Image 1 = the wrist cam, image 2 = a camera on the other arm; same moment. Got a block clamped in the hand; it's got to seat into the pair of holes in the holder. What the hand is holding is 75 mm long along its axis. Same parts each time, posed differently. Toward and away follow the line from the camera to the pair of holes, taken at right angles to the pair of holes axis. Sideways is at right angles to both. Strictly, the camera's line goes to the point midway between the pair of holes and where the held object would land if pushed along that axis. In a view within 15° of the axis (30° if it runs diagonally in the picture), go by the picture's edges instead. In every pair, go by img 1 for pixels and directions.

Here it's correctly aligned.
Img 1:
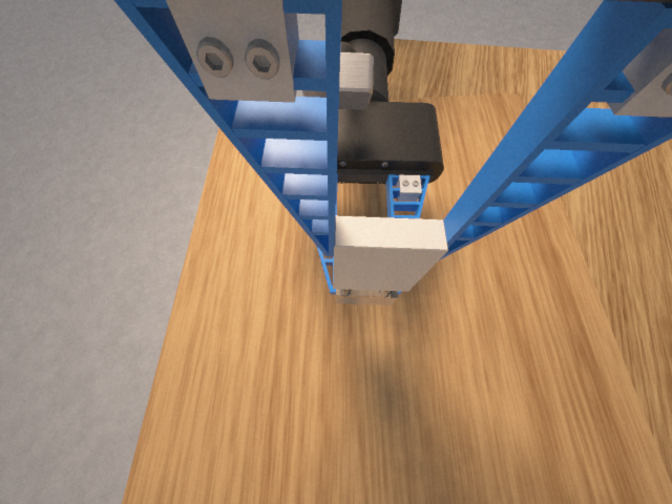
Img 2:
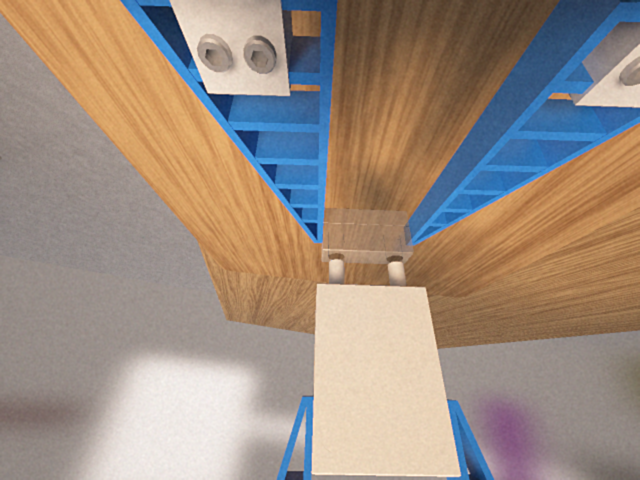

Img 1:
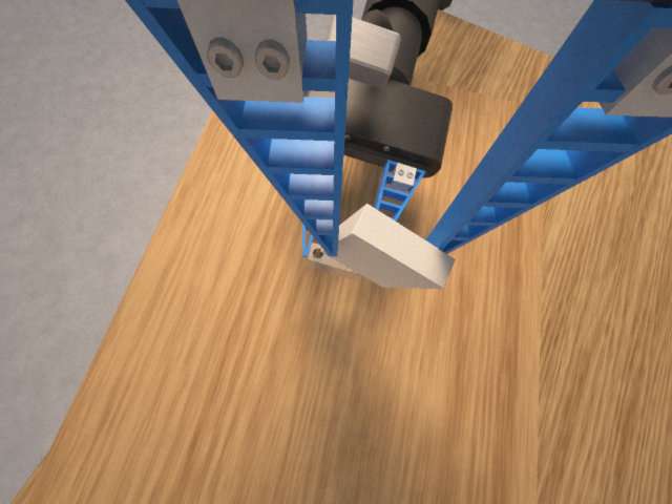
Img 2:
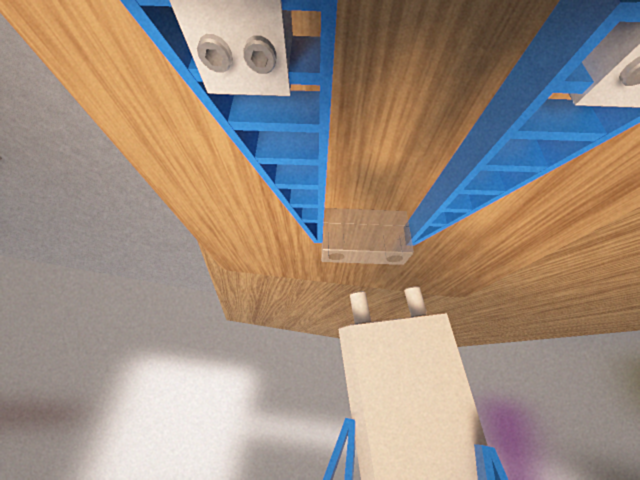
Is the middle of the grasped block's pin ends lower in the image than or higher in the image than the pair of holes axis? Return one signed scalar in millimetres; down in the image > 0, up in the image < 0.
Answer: 6
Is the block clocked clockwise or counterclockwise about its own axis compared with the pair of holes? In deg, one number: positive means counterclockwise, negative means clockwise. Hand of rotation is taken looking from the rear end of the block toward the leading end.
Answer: -11
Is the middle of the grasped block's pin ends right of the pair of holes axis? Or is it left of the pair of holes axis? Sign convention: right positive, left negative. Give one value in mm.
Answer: 8
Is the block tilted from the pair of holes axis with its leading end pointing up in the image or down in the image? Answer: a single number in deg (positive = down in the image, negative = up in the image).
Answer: -9
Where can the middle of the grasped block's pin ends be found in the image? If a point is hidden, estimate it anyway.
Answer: (350, 261)

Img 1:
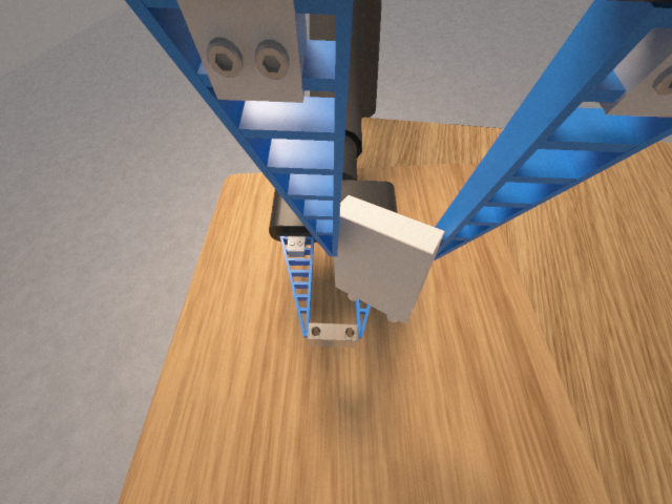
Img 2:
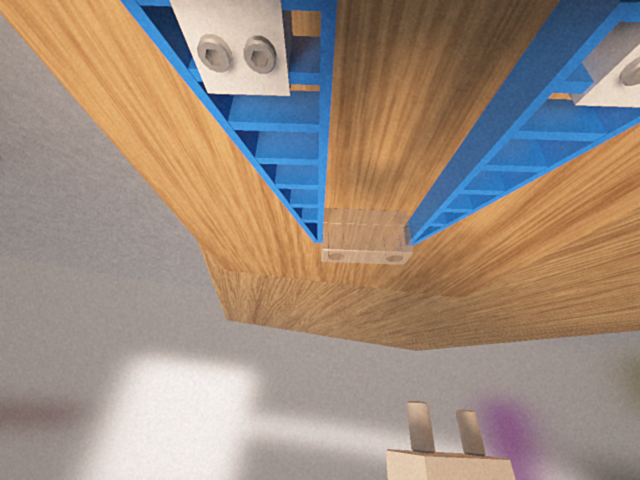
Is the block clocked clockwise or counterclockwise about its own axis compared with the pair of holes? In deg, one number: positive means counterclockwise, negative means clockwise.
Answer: -31
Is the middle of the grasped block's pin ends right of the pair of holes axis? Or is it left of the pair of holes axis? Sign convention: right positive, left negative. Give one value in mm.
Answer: 24
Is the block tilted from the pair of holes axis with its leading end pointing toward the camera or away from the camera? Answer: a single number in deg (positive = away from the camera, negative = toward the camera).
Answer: -7
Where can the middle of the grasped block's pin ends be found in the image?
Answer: (372, 306)

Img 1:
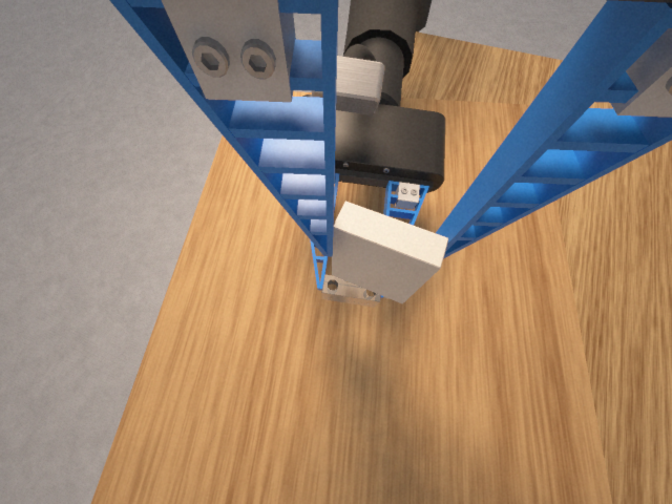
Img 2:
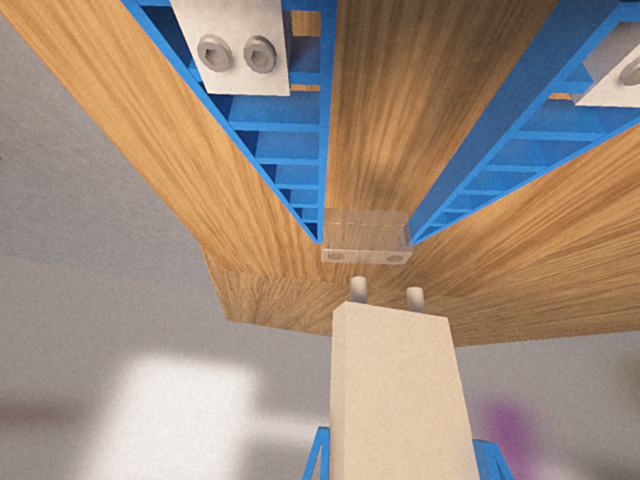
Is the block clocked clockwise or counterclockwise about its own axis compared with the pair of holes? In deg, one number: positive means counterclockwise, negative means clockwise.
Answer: -15
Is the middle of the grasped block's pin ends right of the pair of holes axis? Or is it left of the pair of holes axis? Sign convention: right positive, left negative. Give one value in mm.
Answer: 8
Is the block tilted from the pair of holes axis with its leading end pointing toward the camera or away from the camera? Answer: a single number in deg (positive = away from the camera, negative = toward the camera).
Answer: -2
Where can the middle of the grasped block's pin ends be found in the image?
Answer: (367, 285)

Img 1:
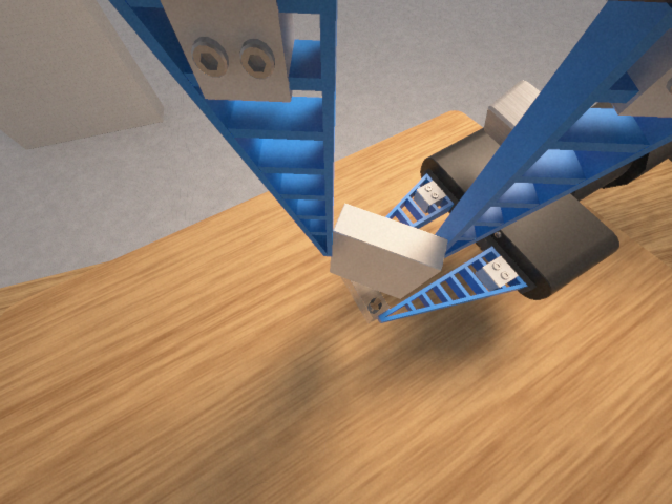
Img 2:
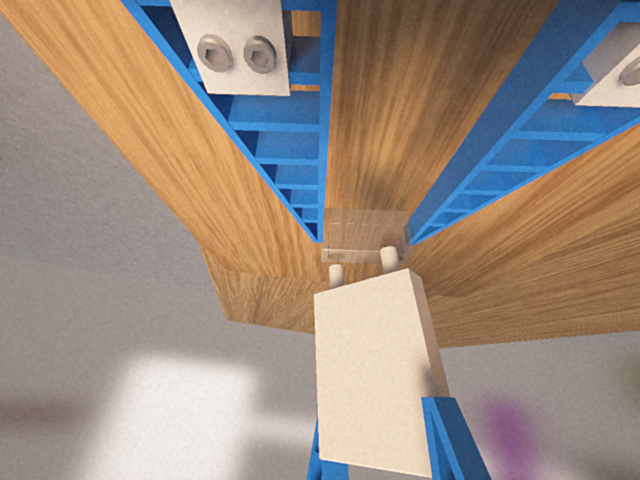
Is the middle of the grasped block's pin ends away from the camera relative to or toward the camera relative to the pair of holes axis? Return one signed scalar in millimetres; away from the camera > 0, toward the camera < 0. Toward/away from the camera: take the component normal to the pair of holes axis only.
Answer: 3
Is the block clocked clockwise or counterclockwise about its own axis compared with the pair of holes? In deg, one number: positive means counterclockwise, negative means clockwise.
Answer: 41
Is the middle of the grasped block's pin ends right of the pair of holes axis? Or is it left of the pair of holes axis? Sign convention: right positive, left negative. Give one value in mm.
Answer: -1
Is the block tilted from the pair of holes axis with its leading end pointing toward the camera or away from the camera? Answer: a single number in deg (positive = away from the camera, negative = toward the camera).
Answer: 3
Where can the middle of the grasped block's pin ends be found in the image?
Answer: (364, 280)

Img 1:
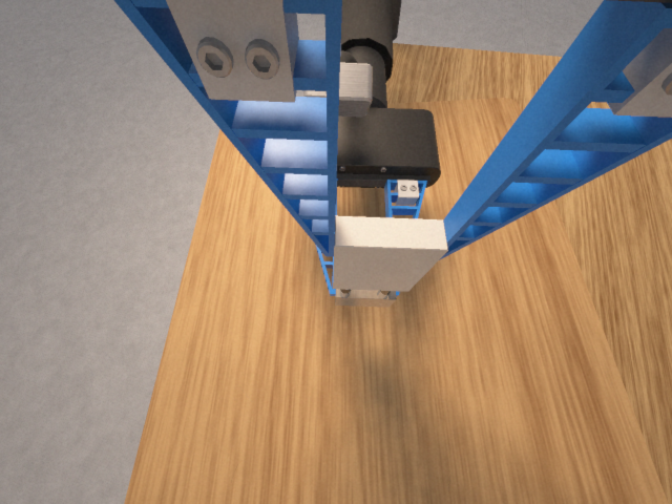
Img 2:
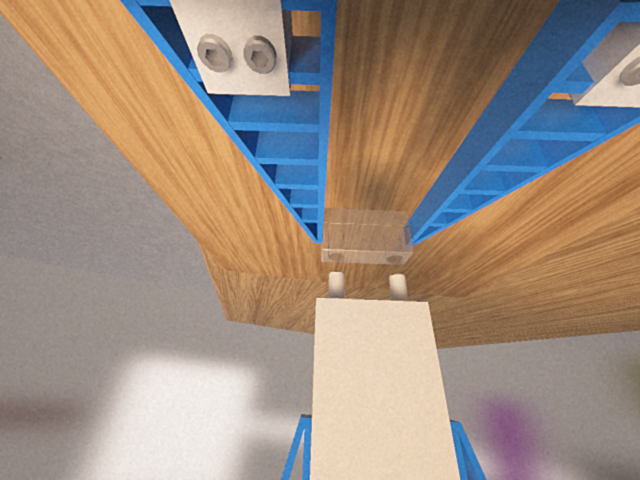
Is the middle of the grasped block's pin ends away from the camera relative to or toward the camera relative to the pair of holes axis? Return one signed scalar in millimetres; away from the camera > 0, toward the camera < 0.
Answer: 0
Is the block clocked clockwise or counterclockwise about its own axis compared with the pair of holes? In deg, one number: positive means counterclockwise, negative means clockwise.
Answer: 0
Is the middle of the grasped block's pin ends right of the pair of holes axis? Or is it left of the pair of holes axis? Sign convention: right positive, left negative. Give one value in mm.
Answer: 0
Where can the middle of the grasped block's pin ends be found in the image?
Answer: (367, 285)
